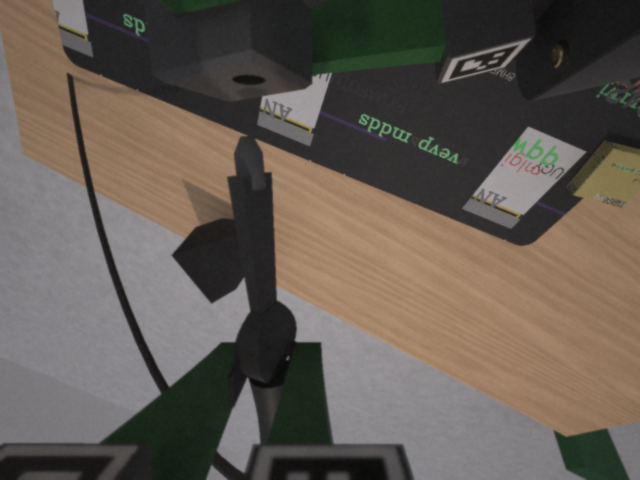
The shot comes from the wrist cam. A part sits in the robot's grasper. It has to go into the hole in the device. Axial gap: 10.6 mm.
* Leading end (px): (246, 136)
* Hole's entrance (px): (249, 80)
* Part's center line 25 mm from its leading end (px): (258, 252)
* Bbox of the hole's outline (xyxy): [231, 74, 265, 84]
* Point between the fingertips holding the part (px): (272, 354)
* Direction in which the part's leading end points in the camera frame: [-0.04, -0.96, -0.29]
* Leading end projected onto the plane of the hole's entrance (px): (243, 79)
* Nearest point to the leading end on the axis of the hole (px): (252, 136)

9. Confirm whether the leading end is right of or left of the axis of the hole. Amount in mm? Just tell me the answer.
1.2 mm left

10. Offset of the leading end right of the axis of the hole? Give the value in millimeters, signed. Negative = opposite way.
-1.2

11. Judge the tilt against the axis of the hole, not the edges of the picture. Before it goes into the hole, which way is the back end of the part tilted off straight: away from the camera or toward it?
The back end is tilted 5.6° away from the camera.

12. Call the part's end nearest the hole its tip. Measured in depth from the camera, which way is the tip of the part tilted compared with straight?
Toward the camera

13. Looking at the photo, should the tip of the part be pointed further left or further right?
It should be pointed further right.

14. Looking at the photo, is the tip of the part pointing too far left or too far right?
It's pointing too far left.
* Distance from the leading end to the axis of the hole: 1.2 mm
